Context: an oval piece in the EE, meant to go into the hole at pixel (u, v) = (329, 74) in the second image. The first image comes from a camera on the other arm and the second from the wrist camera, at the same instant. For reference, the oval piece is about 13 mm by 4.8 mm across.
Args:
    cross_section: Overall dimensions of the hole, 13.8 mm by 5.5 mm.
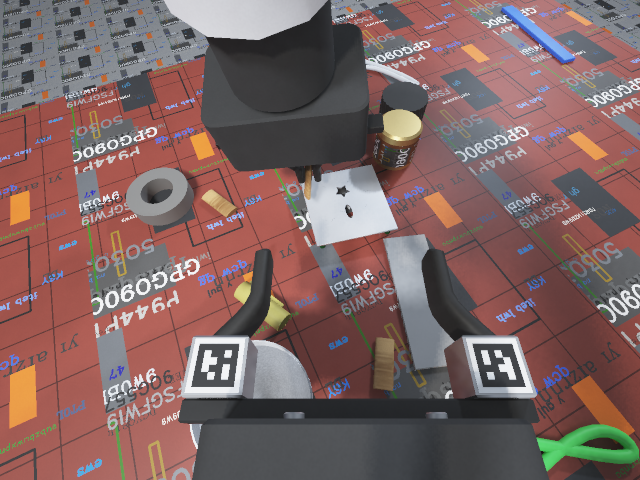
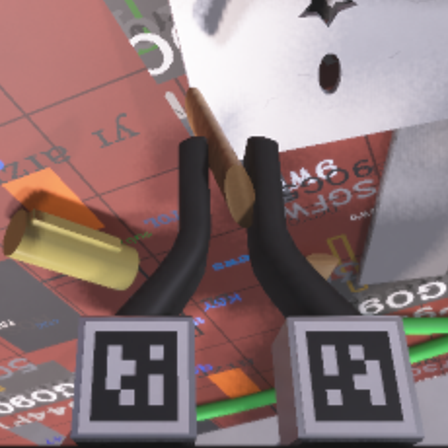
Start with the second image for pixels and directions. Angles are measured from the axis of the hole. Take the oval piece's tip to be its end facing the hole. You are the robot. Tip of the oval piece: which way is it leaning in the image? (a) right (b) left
b

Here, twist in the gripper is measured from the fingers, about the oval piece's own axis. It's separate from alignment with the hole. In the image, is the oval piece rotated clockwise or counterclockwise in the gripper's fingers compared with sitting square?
counterclockwise

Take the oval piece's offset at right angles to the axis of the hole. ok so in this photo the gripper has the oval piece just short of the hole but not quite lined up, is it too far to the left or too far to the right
too far to the left

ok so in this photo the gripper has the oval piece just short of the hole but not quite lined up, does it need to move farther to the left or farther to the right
farther to the right

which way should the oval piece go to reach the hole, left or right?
right

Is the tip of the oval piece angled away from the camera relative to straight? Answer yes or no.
yes

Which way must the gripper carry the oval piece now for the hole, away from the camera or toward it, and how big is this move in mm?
Away from the camera, 16 mm.

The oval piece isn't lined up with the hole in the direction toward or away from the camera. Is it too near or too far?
Too near
